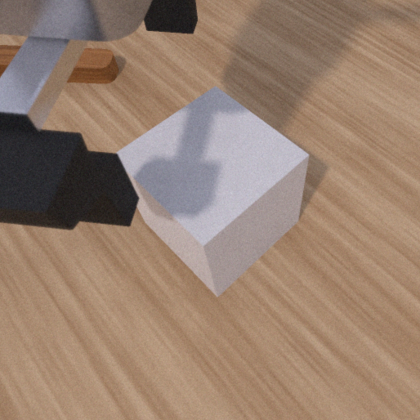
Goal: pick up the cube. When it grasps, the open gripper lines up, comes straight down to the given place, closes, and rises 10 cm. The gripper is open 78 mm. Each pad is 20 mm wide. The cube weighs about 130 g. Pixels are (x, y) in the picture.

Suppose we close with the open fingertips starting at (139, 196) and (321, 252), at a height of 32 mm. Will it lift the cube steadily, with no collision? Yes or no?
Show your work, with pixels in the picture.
Way in: a finger hits the cube at (137, 147).
Answer: No
